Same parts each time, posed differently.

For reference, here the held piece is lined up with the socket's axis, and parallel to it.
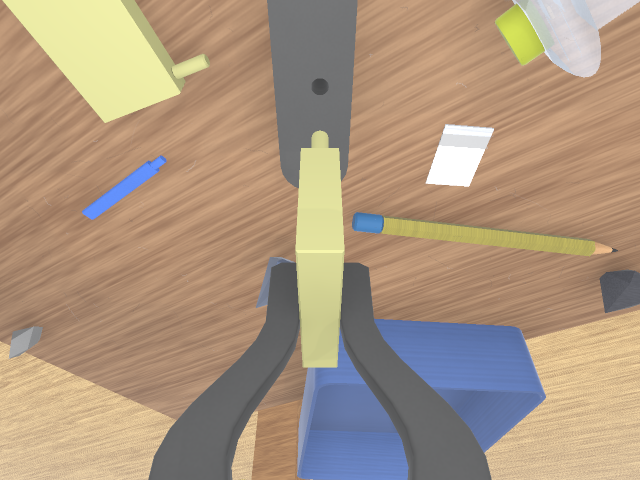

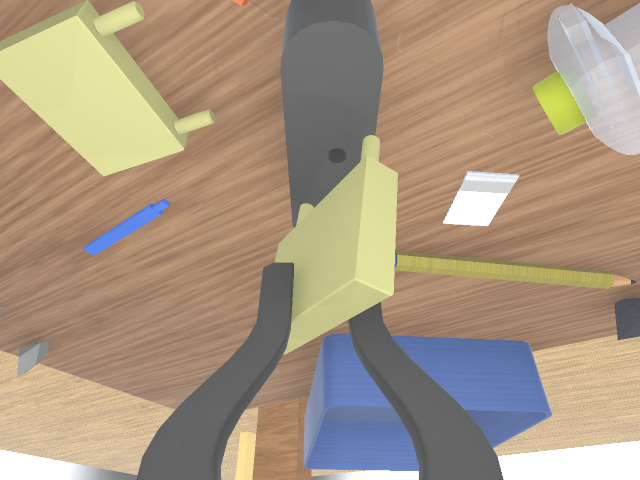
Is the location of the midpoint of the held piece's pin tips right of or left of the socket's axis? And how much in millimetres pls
right, 0.5 mm
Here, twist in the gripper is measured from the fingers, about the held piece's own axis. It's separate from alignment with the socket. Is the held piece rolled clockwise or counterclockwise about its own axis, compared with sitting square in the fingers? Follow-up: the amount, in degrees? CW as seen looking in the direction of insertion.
clockwise, 31°
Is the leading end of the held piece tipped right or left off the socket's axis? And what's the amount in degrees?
right, 8°
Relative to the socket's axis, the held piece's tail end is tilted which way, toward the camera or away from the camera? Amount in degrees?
away, 1°
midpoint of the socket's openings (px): (335, 196)

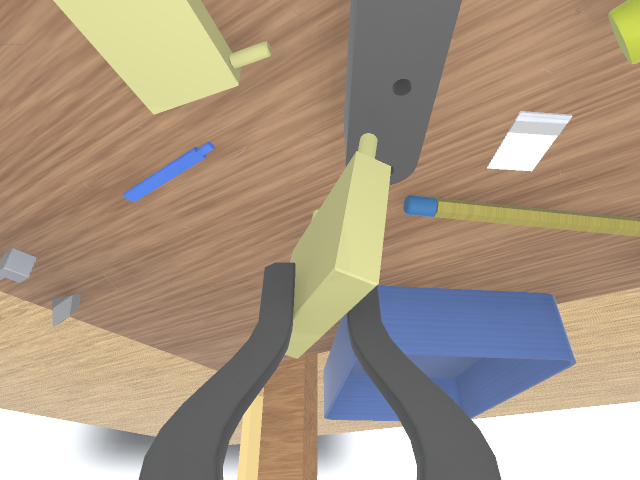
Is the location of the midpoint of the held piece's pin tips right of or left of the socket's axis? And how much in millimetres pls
left, 17.4 mm
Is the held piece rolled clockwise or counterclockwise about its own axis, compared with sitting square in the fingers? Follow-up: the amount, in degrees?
clockwise, 22°
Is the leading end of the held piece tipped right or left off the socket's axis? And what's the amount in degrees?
right, 9°
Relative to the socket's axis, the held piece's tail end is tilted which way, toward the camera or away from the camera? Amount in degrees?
toward, 6°
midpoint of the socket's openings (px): (393, 133)

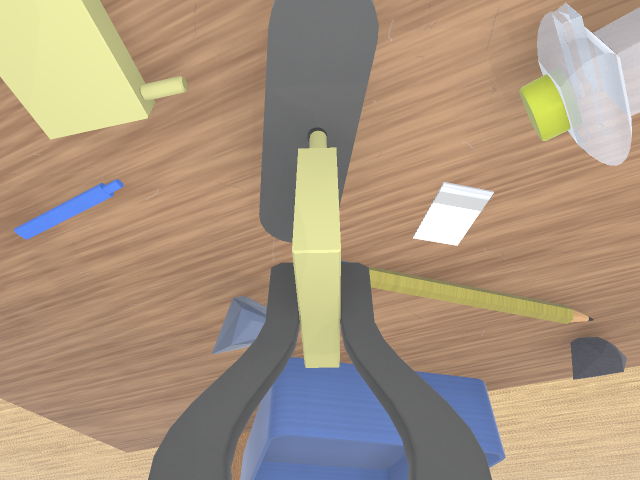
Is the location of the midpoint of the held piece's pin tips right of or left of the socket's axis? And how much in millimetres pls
right, 3.2 mm
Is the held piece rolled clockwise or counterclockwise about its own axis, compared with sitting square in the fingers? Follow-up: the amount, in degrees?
counterclockwise, 2°
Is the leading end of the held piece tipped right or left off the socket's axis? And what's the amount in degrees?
0°
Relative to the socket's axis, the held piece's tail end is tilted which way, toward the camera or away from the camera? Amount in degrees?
0°
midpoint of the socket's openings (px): (309, 185)

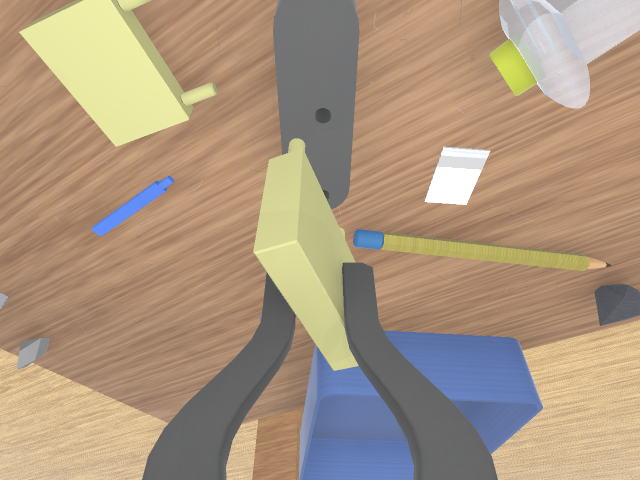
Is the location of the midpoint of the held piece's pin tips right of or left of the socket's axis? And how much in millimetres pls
left, 1.3 mm
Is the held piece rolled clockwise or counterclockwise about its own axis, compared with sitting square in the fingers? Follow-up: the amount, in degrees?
counterclockwise, 21°
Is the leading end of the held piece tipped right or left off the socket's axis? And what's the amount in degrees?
0°
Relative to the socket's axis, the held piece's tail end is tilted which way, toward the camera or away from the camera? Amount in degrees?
toward, 3°
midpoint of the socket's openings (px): (322, 158)

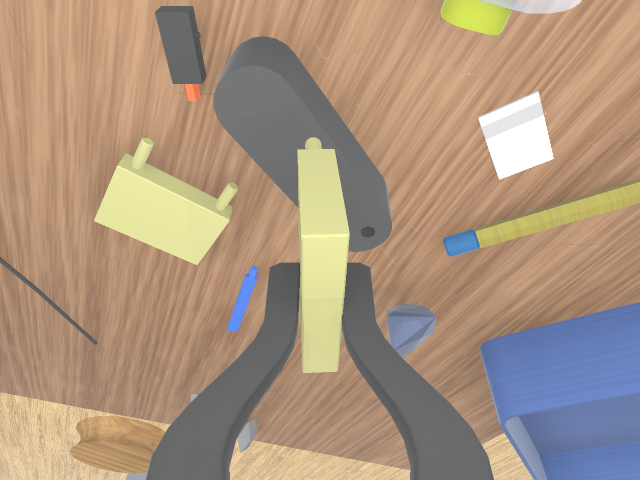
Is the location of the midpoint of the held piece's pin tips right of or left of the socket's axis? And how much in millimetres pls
left, 10.3 mm
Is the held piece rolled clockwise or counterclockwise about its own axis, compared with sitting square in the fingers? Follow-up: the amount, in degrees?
clockwise, 1°
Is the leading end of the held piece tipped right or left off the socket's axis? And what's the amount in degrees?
left, 5°
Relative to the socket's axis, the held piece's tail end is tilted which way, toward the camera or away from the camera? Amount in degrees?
toward, 4°
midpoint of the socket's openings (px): (342, 201)

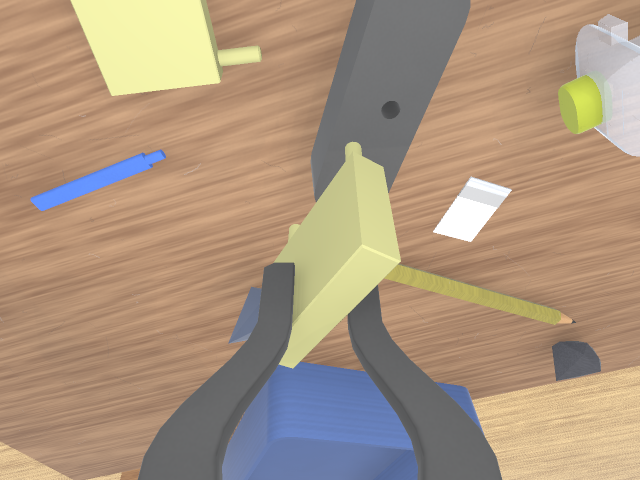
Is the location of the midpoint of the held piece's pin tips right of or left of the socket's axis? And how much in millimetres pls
left, 17.4 mm
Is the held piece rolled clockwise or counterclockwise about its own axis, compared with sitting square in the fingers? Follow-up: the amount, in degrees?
clockwise, 30°
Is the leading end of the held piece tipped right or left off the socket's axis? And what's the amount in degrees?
right, 5°
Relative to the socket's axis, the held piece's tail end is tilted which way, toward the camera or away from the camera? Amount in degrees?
away, 1°
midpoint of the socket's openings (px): (370, 160)

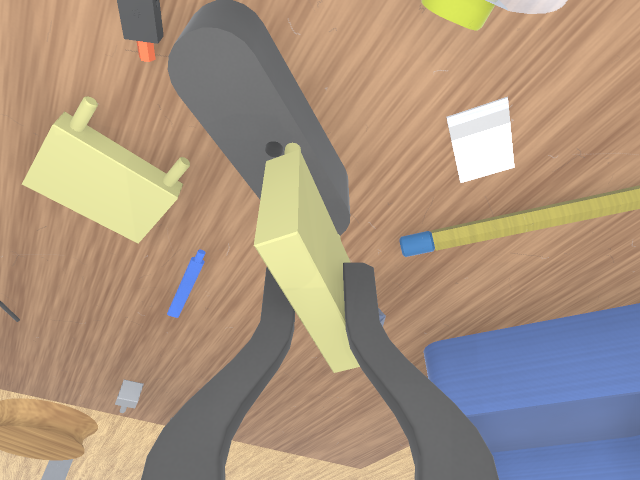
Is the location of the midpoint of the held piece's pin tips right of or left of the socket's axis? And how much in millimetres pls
right, 4.6 mm
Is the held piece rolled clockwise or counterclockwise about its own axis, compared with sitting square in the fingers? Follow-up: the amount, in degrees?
counterclockwise, 21°
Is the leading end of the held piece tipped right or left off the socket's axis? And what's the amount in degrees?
left, 2°
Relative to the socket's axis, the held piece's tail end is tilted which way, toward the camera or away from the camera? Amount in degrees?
toward, 6°
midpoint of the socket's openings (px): (301, 189)
